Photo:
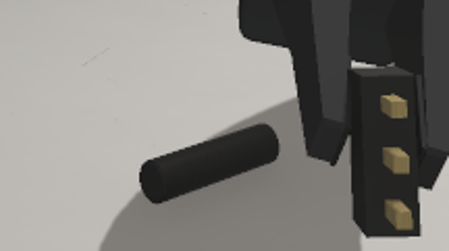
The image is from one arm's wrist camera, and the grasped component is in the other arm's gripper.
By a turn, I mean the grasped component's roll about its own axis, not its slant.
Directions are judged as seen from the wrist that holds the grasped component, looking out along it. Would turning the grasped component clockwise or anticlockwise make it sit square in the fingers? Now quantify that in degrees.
Anticlockwise, 16°
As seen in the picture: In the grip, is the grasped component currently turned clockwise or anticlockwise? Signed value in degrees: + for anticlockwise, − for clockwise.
16
